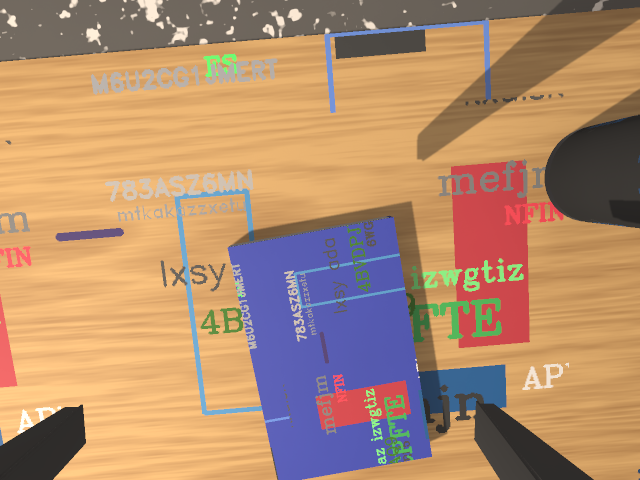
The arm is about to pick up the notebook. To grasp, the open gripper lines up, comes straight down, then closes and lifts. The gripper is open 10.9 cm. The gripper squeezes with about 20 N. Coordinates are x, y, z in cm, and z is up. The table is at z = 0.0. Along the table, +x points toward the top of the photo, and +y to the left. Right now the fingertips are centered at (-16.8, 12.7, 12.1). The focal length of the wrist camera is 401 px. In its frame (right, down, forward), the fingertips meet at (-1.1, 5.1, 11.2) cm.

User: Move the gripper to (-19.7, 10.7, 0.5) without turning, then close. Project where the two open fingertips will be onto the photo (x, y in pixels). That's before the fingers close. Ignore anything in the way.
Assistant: (237, 353) and (426, 351)

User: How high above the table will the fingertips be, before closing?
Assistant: 0.5 cm

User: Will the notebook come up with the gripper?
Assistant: Yes

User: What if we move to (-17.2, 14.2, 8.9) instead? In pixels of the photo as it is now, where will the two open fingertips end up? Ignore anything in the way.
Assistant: (91, 382) and (396, 380)

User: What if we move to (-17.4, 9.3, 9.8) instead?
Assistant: (224, 398) and (545, 395)
